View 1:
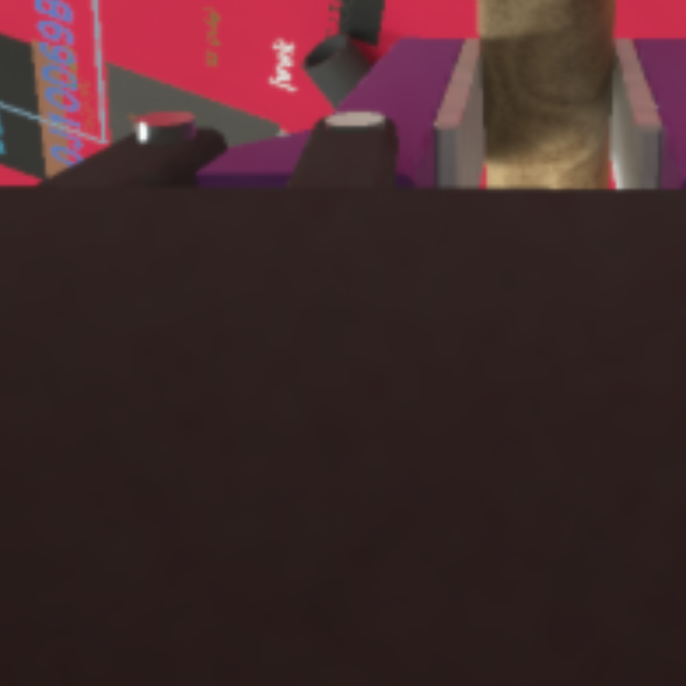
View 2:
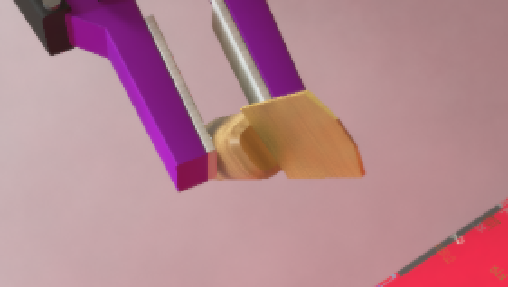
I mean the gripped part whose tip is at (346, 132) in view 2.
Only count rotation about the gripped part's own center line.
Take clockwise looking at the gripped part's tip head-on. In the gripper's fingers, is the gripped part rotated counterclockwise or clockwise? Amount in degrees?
counterclockwise, 15.2°
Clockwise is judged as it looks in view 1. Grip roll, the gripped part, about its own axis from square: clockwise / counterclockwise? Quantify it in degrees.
clockwise, 15.2°
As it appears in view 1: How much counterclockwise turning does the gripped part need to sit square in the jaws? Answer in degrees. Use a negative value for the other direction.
15.2
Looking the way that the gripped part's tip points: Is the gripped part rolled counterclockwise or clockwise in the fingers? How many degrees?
clockwise, 15.2°
